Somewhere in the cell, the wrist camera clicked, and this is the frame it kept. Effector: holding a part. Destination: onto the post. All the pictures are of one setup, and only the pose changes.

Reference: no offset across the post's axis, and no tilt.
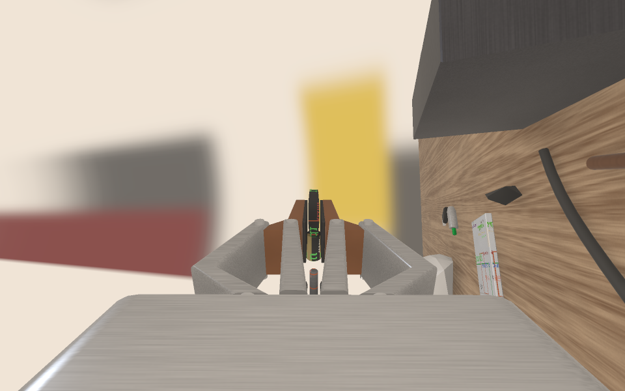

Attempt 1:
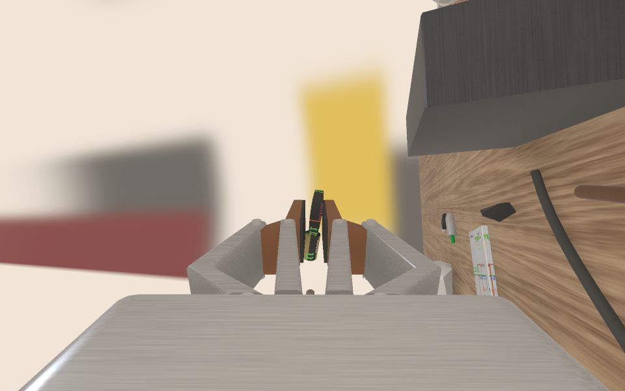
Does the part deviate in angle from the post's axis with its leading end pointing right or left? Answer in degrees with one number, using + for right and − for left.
-9
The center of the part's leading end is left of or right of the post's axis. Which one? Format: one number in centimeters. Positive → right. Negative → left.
0.0
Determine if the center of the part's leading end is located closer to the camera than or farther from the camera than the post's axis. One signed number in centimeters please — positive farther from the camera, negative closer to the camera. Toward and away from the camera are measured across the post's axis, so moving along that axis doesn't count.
+0.2
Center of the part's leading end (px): (309, 257)

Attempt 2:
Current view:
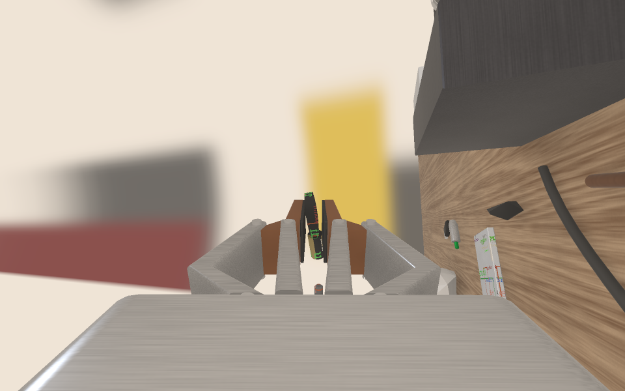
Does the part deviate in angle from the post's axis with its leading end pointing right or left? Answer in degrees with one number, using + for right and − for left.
+8
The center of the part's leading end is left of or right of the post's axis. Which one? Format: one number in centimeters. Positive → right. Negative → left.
0.0
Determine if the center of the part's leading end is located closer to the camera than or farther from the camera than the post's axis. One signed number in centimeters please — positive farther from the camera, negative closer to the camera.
+0.6
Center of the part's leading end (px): (318, 255)

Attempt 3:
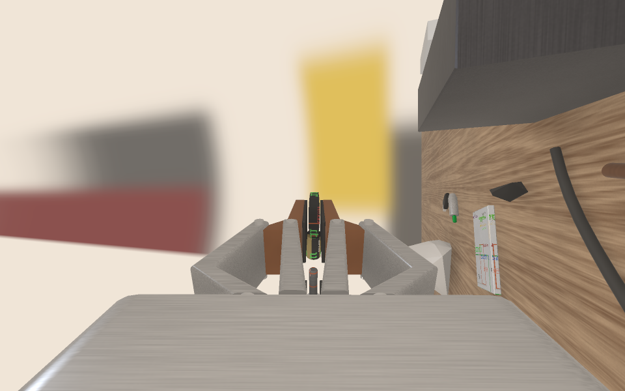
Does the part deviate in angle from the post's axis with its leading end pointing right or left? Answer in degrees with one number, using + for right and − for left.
-1
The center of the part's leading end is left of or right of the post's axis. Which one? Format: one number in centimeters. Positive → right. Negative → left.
0.0
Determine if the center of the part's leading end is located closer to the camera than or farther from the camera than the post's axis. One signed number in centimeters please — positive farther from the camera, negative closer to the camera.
+0.5
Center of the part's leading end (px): (313, 255)

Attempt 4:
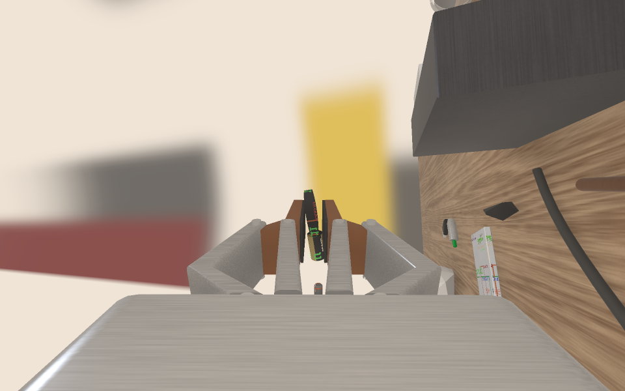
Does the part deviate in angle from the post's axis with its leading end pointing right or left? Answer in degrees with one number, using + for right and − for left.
+8
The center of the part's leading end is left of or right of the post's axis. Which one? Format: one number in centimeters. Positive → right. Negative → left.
0.0
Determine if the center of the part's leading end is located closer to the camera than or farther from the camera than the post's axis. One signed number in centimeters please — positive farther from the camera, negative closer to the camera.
-0.2
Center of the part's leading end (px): (318, 257)

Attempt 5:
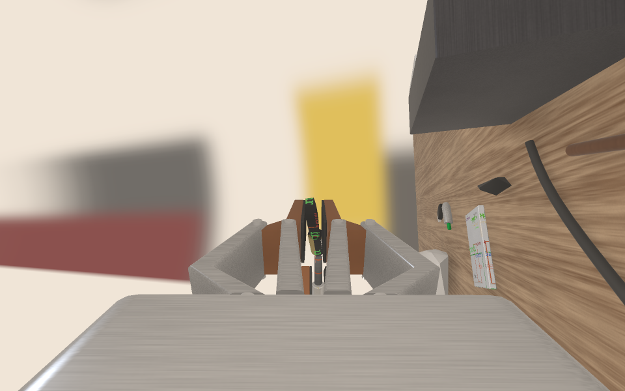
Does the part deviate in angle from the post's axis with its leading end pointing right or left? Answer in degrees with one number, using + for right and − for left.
+6
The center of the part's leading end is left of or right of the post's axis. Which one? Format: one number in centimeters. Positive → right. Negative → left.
0.0
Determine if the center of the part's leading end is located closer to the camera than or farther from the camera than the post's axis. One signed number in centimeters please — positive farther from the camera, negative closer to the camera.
-0.1
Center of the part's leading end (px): (318, 250)

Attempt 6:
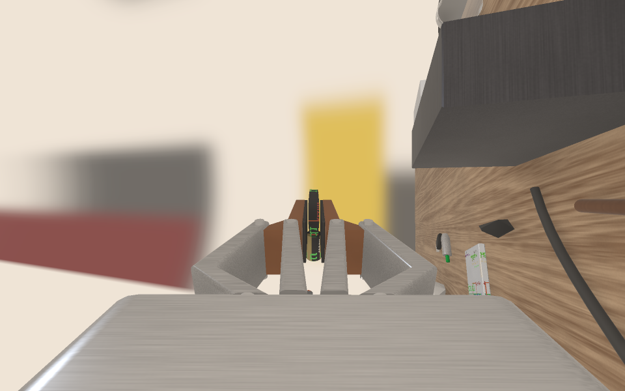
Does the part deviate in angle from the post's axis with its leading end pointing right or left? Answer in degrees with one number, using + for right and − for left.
+4
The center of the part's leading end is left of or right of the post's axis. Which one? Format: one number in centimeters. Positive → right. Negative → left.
+0.2
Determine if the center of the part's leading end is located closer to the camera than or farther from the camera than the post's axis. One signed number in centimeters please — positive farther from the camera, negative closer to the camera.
+0.3
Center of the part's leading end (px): (313, 257)

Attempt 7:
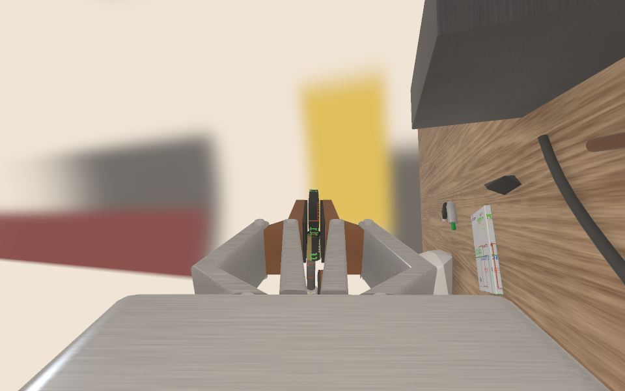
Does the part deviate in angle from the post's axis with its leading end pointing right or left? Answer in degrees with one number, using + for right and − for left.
0
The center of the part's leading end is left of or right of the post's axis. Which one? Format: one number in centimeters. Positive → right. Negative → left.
+0.2
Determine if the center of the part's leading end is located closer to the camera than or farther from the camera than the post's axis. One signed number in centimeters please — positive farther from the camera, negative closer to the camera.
-0.1
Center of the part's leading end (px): (313, 257)
